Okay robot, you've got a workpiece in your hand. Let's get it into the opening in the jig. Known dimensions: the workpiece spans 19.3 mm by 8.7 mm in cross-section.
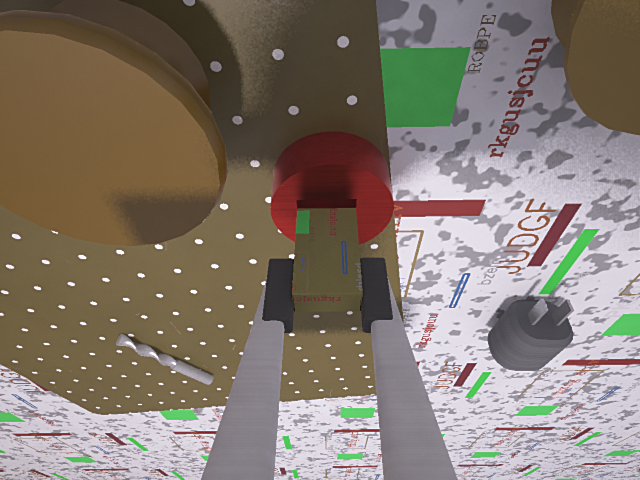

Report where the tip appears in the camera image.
[326, 217]
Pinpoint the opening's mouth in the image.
[326, 209]
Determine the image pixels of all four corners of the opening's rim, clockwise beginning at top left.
[296, 200], [356, 199], [355, 218], [298, 219]
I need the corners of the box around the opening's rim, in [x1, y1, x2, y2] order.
[296, 199, 356, 219]
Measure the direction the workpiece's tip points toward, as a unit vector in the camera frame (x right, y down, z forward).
[0.01, -0.72, 0.70]
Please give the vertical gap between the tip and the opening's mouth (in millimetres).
5
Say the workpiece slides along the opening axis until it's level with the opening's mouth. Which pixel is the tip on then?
[326, 207]
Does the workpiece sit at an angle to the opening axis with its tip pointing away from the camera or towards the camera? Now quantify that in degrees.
5.0° away
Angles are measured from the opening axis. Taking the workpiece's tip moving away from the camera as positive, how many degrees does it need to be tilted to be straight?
-5.0°
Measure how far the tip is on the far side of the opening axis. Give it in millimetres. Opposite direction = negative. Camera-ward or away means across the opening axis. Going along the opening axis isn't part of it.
-1
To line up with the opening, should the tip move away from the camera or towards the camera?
Away
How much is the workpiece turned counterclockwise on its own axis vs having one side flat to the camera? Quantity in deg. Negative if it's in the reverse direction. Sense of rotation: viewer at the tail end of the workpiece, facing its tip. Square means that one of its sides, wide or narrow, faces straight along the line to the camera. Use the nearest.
0.0
